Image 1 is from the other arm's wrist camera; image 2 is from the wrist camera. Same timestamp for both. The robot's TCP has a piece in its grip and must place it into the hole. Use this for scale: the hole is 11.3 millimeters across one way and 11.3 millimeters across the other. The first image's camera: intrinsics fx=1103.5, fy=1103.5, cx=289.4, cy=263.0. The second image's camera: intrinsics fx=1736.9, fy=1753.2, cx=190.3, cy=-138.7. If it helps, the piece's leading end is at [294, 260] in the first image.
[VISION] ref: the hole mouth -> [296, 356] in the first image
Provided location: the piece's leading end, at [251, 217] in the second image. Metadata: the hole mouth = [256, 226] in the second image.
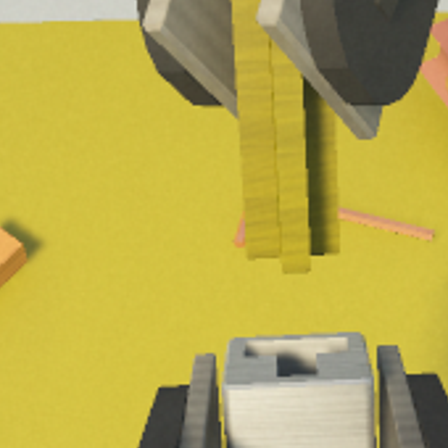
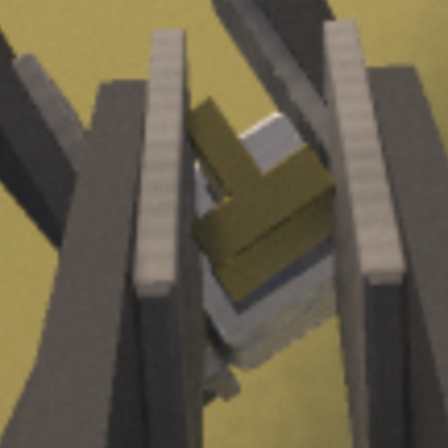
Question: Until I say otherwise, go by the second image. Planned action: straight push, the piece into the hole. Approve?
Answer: No. Turn the piece 2° clockwise, as seen from its tail end. Then guide it straight in.
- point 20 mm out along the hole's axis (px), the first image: [287, 170]
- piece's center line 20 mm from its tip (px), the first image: [284, 65]
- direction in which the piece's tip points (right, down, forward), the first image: [0.05, 0.96, 0.26]
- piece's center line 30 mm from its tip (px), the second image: [234, 167]
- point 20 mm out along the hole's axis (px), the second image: [247, 199]
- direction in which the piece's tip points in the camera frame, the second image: [0.07, 0.30, 0.95]
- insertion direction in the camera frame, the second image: [0.07, 0.30, 0.95]
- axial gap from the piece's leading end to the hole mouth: 10.5 mm
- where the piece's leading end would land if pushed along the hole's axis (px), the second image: [255, 230]
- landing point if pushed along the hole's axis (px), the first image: [298, 355]
